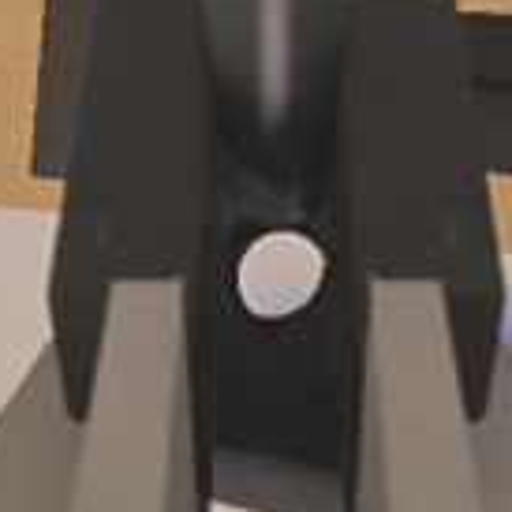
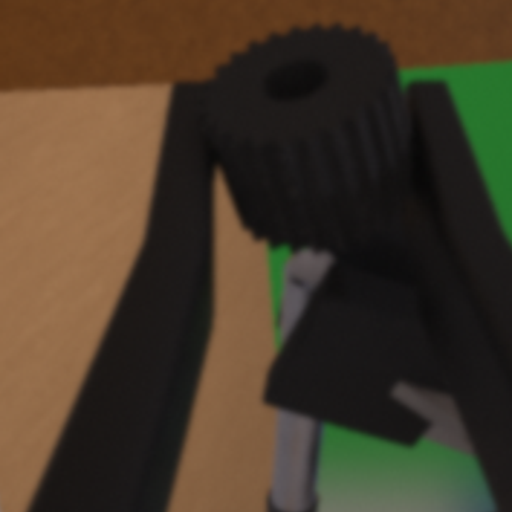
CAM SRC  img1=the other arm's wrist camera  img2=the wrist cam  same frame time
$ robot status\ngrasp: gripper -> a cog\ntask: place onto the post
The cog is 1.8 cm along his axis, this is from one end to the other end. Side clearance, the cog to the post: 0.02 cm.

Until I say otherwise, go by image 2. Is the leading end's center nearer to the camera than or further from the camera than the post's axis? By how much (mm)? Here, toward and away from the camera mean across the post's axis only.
0.6 mm further

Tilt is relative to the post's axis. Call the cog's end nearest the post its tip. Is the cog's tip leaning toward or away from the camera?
It's leaning away from the camera.

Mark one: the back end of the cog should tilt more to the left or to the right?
right

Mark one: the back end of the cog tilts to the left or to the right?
left

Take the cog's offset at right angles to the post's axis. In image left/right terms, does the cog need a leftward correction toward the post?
Yes
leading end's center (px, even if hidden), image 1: (271, 262)
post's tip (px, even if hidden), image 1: (277, 177)
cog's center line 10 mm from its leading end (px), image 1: (278, 271)
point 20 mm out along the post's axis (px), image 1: (279, 273)
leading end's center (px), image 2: (327, 186)
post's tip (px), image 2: (313, 266)
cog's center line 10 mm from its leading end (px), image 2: (310, 129)
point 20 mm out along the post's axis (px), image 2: (321, 155)
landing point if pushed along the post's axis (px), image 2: (321, 263)
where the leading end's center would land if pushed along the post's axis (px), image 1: (268, 191)

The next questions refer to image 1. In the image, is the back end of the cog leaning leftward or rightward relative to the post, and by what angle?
Rightward, 3°

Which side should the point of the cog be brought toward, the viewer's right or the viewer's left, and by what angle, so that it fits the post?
The viewer's right, 3°
